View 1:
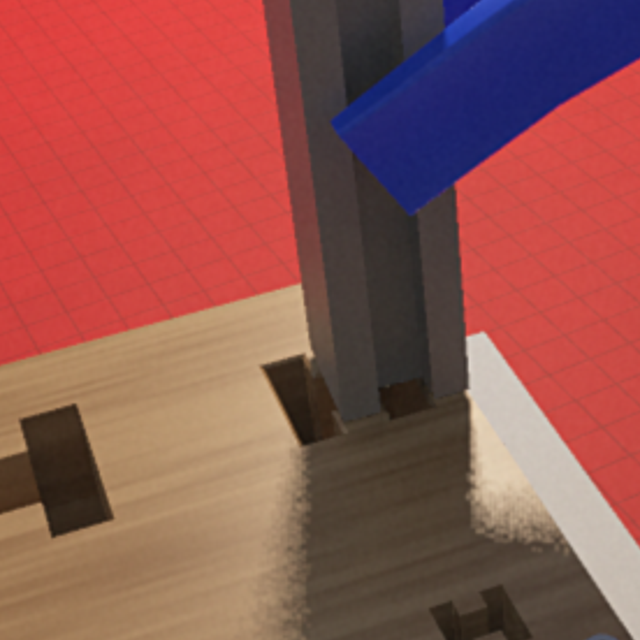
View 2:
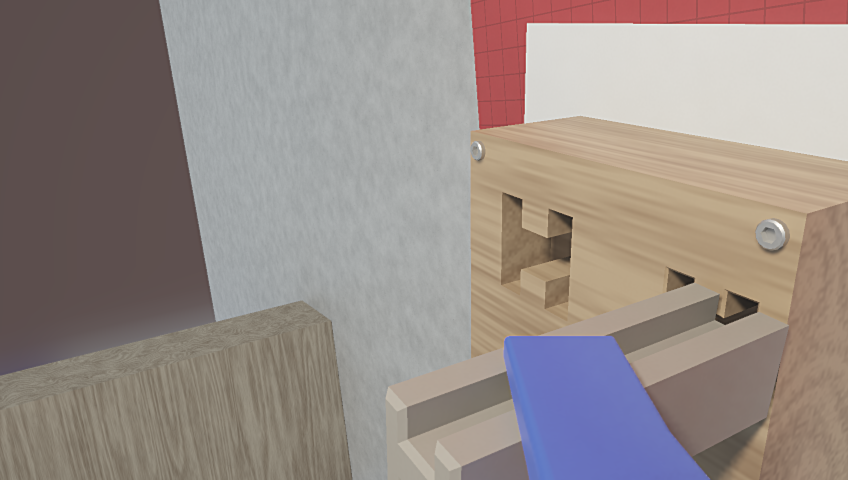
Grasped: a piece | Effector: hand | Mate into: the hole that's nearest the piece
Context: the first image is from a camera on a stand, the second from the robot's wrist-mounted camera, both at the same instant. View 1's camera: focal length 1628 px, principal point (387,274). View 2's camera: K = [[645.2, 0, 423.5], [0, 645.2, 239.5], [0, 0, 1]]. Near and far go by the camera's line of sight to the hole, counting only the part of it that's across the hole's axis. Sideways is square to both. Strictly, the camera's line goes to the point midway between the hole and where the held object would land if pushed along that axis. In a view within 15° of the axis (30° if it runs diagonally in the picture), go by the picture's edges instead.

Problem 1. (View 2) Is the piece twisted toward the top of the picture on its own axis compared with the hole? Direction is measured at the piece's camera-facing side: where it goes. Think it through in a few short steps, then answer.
Across its tip, its midline runs from (695,326) to (775,368)
Matched to the hole, that would run from (694,328) to (776,366)
So it's rolled about 3° toward the bottom of the picture
Final answer: No

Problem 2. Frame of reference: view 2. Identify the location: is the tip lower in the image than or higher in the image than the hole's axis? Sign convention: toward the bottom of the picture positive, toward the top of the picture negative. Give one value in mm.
5.3

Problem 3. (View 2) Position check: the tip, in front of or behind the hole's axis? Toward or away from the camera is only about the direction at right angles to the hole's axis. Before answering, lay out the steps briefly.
View 2: tip at (733,346), hole at (702,331)
View 1: tip at (388,373), hole at (345,385)
Let g be the gap along the axis, d the offset away from view 2's camera, and s the offset downward in view 2
s ≈ 5.3 mm
In view 2 it looks -4.2 mm out along the axis: 0.67 g + 0.74 d - 0.02 s = -4.2
In view 1 it looks 1.2 mm out along the axis: 0.79 g - 0.51 d - 0.34 s = 1.2
Solving: g = 0.1 mm, d = -5.7 mm
Final answer: In front

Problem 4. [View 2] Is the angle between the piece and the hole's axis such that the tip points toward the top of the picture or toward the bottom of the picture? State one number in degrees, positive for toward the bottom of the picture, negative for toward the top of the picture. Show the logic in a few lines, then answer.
Tip at (733,346)
50 mm back along its center line: (557,421)
If it were straight, that would be at (557,421)
The difference has a component of 0.0 px toward the bottom of the picture
At about 5.84 px/mm, that's 0.0 / 5.84 = 0.0 mm
Its rear end leans asin(0.0 / 50) = 0° that way
Final answer: 0
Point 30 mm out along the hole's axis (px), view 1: (327,238)
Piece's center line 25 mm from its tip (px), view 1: (375,251)
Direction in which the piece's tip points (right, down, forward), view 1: [0.08, 0.82, 0.56]
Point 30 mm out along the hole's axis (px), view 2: (606,369)
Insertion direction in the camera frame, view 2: [0.86, -0.19, 0.47]
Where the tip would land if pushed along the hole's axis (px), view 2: (733,346)
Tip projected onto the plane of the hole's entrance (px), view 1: (388,373)
